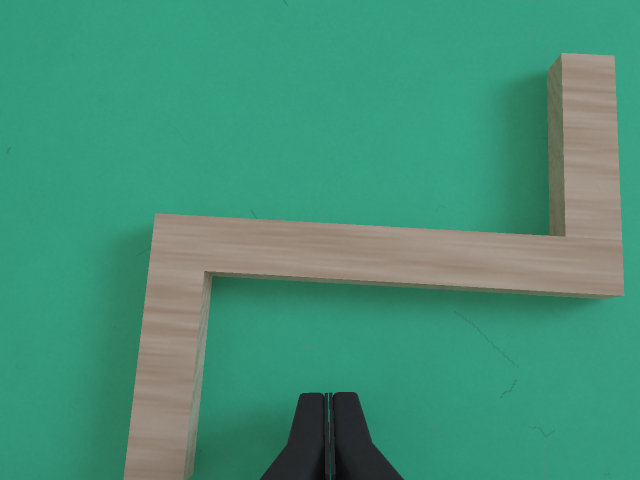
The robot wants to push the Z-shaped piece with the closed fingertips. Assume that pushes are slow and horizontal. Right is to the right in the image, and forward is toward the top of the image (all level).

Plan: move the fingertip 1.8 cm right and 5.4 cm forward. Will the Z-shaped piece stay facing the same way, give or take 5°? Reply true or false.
true

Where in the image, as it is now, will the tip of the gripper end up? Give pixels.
[394, 221]

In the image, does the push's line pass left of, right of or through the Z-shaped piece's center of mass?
Through it
